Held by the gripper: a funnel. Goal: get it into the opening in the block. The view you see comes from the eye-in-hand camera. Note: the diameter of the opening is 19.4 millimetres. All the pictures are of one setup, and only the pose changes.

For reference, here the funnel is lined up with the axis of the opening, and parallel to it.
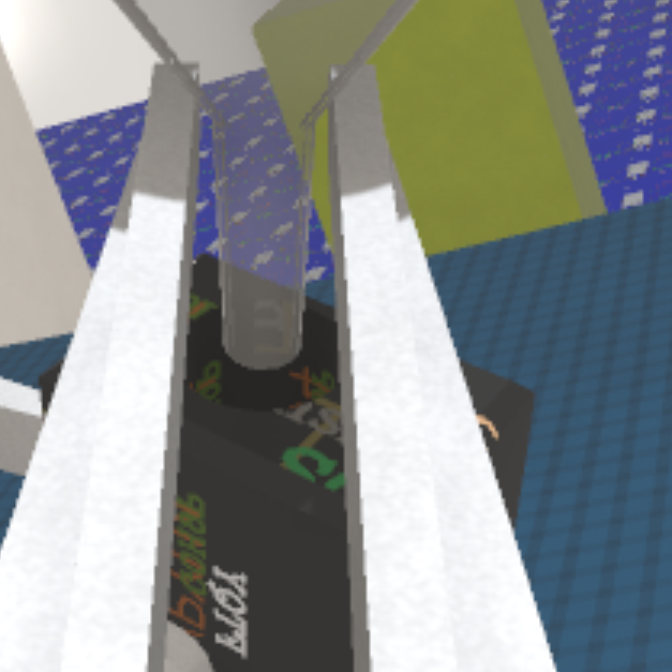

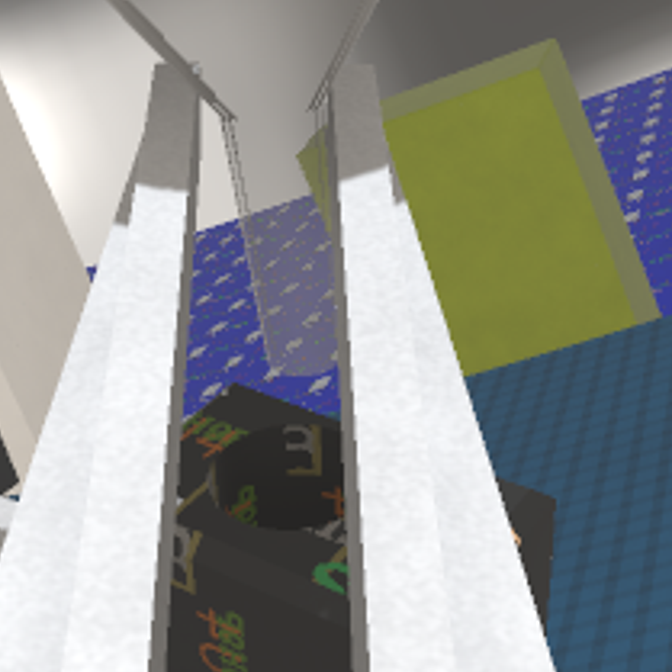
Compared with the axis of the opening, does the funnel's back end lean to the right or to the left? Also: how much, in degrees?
4° left

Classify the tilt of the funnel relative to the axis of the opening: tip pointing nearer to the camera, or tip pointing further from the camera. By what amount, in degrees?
3° nearer

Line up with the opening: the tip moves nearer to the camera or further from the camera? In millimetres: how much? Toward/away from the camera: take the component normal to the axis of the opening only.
2.4 mm further

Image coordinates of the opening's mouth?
(292, 475)

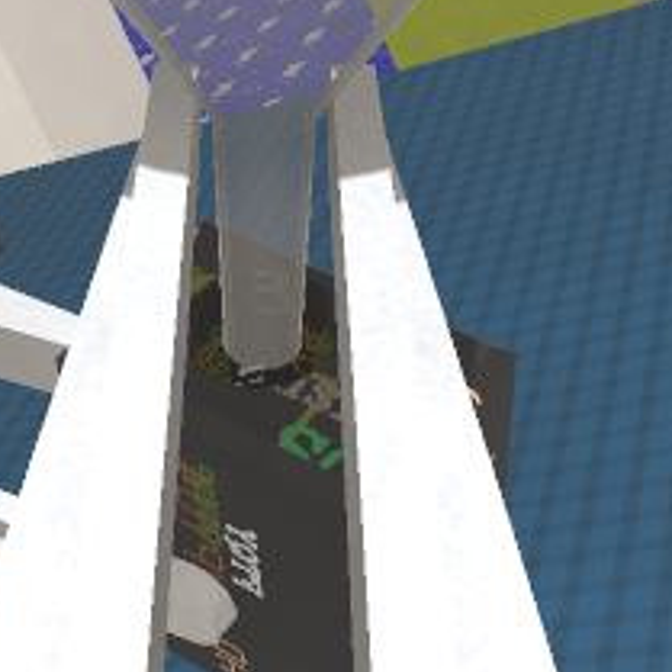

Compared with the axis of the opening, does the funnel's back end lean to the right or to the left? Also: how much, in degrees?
4° right

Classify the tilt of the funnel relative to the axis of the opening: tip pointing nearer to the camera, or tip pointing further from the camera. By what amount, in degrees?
8° nearer

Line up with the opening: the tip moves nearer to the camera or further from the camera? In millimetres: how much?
10.5 mm further

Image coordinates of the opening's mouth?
(260, 326)

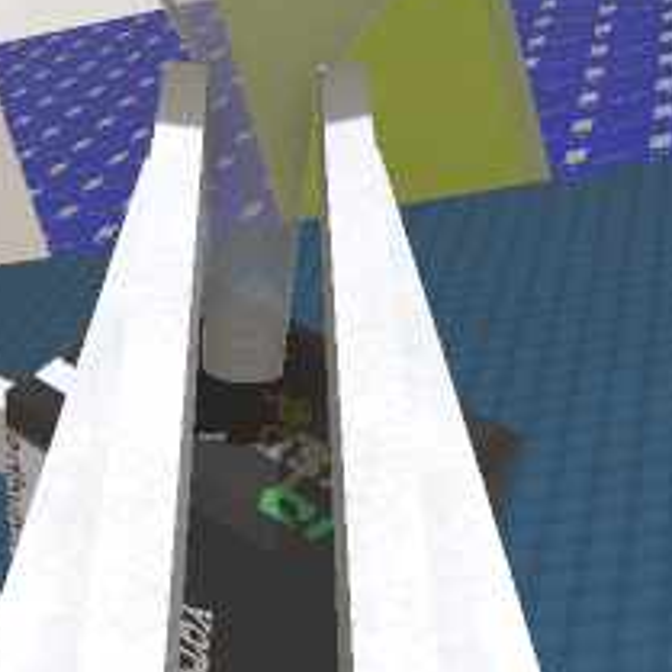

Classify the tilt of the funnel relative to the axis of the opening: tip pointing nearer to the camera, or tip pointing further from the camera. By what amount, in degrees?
21° nearer

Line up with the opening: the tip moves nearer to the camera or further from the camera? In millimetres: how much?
0.0 mm

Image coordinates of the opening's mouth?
(241, 379)

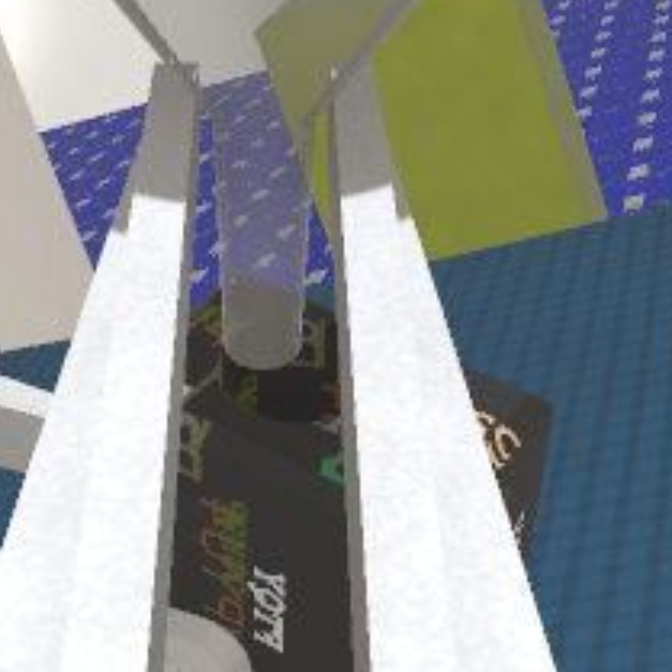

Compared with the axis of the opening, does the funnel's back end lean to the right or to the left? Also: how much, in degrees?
0°

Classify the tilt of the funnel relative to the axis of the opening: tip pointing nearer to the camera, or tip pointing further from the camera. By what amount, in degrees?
0°

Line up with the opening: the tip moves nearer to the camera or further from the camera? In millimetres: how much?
8.1 mm further

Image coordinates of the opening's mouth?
(299, 367)
